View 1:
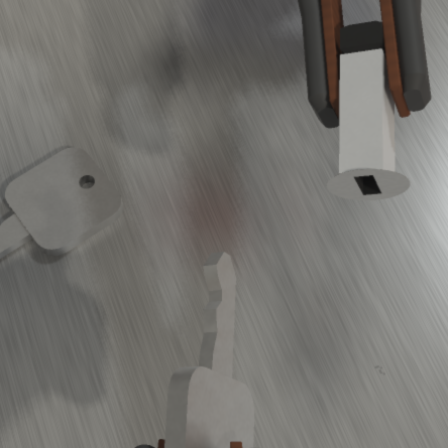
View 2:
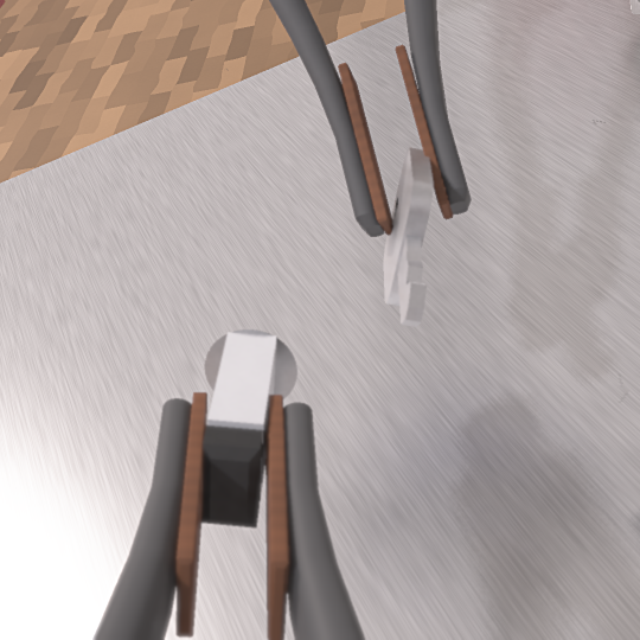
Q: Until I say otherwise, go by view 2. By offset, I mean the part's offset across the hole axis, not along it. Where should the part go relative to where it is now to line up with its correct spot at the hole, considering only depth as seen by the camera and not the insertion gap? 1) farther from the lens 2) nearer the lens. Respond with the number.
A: 1

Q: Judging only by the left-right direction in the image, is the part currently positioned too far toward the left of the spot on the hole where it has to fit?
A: No
